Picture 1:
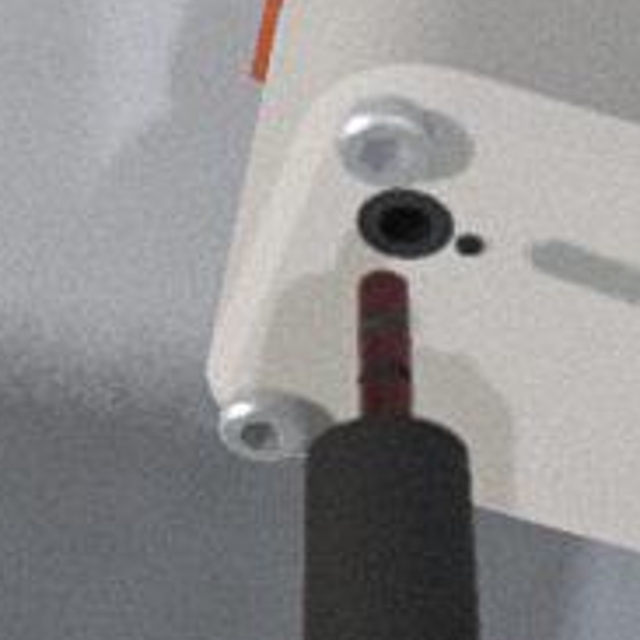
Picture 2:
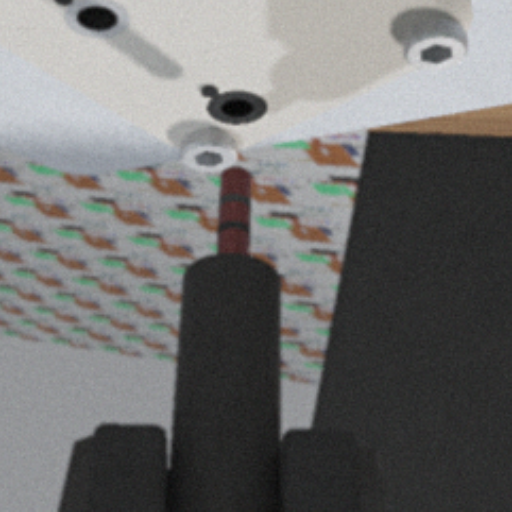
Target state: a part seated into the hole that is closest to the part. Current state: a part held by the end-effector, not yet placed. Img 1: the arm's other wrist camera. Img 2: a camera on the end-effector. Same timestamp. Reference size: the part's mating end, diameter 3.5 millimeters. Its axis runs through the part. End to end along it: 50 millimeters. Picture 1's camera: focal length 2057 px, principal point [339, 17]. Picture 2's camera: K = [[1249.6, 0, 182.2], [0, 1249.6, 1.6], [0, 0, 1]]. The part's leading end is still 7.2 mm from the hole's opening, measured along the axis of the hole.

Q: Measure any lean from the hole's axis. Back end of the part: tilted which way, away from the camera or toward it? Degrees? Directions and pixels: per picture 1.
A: Away from the camera, 4°
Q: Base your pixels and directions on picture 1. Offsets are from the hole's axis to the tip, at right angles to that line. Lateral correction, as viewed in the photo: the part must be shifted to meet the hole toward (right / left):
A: Right
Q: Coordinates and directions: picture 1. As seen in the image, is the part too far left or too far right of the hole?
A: Too far left
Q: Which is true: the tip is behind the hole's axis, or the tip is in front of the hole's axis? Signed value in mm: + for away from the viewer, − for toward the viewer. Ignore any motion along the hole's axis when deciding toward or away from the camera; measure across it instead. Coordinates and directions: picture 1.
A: -1.8
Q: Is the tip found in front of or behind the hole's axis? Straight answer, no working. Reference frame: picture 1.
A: In front
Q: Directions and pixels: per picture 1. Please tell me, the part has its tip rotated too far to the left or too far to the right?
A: Too far to the left.
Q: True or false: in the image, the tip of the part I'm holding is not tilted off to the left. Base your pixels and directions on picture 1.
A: False
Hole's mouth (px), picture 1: [405, 224]
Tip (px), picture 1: [382, 280]
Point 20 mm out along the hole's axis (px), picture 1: [378, 454]
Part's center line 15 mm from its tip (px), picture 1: [387, 476]
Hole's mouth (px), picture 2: [237, 107]
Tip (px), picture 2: [236, 172]
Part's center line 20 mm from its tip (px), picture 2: [229, 333]
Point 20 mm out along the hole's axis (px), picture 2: [240, 271]
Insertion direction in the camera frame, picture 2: [0.01, -0.78, 0.62]
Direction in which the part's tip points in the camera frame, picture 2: [0.06, -0.69, 0.72]
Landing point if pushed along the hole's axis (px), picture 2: [235, 117]
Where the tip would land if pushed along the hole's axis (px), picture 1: [392, 204]
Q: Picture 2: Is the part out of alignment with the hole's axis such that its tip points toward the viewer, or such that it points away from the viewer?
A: Away
